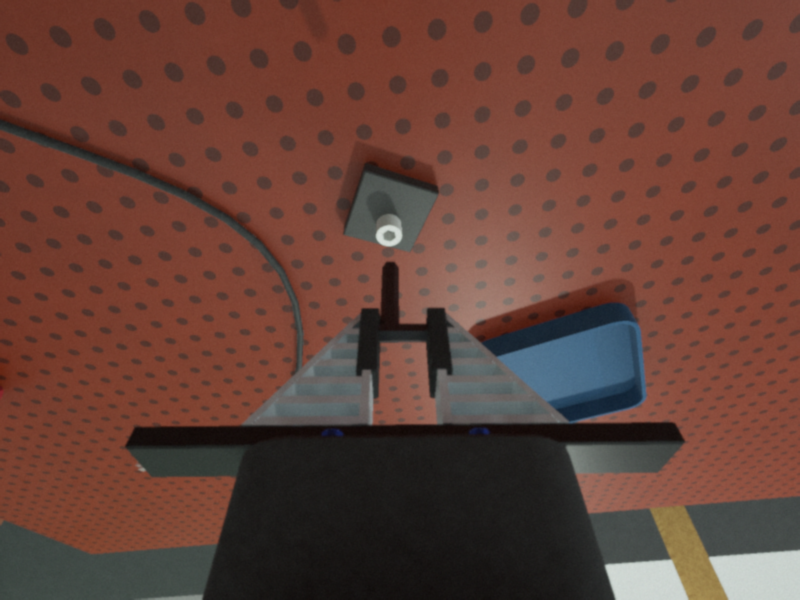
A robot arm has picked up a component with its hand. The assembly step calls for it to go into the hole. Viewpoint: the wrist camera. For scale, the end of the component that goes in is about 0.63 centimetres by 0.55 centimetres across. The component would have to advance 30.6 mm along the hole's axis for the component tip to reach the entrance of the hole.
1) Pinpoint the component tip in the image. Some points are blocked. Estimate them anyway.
(390, 266)
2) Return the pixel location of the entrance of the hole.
(389, 236)
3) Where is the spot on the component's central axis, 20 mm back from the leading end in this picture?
(389, 302)
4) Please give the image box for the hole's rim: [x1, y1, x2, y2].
[382, 230, 395, 241]
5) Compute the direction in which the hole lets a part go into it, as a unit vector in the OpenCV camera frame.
[-0.04, -0.72, 0.70]
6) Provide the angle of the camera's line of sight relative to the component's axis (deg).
38°
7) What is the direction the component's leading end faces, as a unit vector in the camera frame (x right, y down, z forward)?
[-0.01, -0.68, 0.74]
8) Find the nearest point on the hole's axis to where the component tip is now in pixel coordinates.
(390, 283)
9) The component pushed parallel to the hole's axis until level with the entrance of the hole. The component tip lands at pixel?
(388, 219)
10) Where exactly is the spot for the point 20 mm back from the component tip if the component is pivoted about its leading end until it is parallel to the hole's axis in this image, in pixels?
(391, 305)
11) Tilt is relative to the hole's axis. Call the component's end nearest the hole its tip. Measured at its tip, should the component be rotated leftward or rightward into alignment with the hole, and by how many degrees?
Leftward, 2°
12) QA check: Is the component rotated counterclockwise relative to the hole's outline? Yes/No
Yes
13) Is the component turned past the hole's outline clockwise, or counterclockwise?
counterclockwise
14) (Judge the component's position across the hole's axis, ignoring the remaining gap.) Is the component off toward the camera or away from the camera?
toward the camera
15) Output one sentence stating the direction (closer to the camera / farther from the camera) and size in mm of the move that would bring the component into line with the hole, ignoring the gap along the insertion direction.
Move it 8.8 mm farther from the camera.
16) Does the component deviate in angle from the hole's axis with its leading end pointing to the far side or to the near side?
Far side
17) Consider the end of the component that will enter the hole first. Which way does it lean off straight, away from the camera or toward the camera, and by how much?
Away from the camera, 3°
